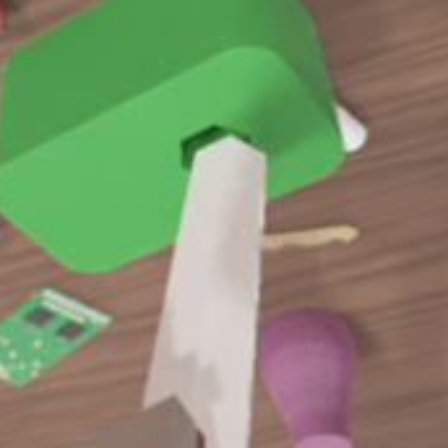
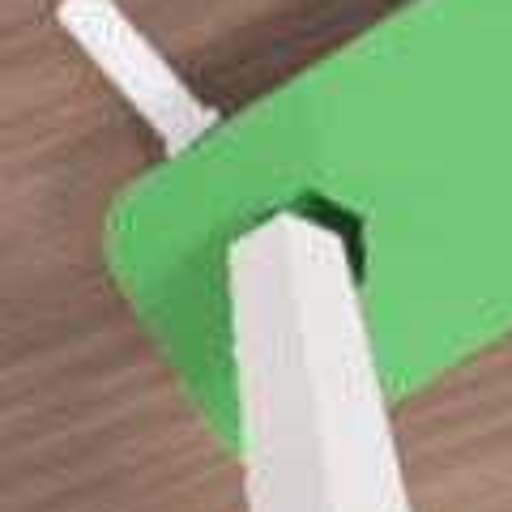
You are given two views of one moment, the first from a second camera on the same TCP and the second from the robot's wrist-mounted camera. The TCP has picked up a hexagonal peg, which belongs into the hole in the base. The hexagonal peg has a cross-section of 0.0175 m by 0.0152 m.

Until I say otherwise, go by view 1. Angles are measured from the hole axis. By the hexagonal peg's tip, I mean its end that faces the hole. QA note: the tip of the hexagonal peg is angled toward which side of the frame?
Right
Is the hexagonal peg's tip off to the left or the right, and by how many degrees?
The right, 8°
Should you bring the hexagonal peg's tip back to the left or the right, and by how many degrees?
The left, 8°
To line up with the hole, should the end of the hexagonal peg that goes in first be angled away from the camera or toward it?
toward
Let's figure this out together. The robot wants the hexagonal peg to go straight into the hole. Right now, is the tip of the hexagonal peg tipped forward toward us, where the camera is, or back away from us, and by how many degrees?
Back away from us, 17 degrees.
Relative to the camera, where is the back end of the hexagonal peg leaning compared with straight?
Toward the camera
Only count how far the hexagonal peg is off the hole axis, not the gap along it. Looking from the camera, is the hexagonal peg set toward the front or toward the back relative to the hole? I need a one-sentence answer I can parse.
It is set toward the front.
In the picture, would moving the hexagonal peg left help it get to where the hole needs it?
Yes
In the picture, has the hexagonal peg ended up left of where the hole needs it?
No
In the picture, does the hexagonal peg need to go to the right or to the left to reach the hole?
It needs to go to the left.
